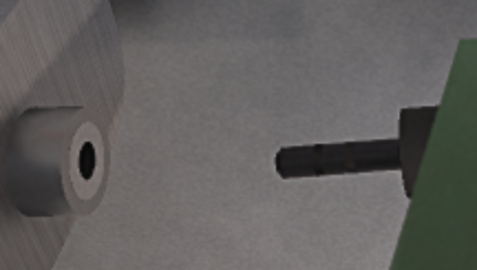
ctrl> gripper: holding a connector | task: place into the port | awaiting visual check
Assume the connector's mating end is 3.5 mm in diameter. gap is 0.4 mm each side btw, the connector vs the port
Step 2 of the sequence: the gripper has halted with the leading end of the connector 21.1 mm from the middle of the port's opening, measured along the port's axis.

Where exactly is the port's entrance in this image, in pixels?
[86, 160]
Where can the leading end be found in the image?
[278, 163]
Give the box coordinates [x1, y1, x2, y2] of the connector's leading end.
[275, 152, 281, 174]
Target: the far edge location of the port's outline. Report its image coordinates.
[95, 160]
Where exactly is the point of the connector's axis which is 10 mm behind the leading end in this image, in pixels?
[368, 156]
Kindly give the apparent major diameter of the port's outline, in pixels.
39
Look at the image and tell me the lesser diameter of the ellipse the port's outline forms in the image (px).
17
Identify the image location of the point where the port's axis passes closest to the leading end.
[278, 157]
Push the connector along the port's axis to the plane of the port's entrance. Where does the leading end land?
[86, 166]
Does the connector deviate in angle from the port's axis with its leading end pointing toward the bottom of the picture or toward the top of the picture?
Down
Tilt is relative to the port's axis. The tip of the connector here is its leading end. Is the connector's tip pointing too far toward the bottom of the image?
Yes
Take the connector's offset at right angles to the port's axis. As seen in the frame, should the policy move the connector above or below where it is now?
Above
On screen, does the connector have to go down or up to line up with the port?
Up
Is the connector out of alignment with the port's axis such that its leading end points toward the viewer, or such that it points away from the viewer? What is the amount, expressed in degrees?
1° away
